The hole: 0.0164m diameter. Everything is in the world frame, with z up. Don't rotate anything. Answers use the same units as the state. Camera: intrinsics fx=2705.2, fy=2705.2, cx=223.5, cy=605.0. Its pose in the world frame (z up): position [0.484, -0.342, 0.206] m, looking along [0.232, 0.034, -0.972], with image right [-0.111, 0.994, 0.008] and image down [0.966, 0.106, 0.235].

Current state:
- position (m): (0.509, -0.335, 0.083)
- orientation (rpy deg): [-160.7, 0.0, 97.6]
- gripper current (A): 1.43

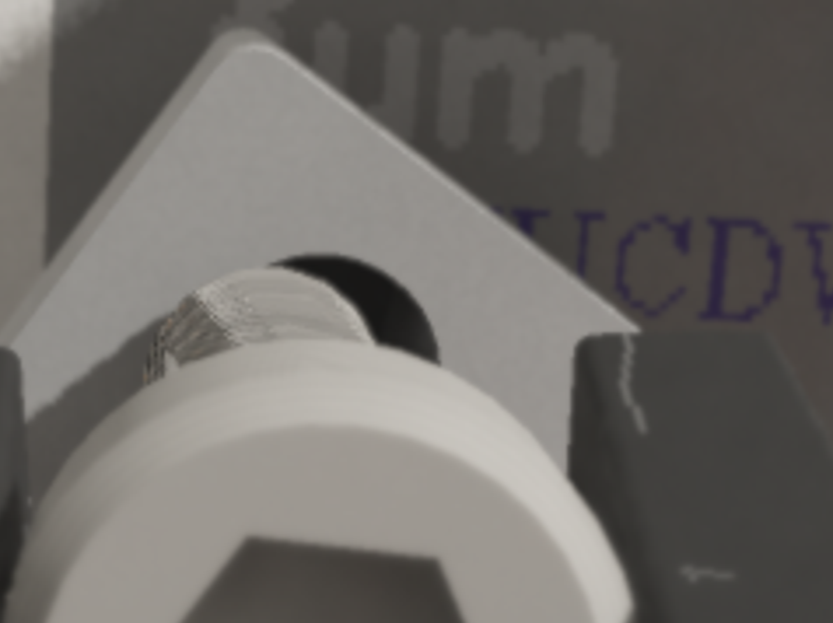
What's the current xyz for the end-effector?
(0.509, -0.335, 0.083)
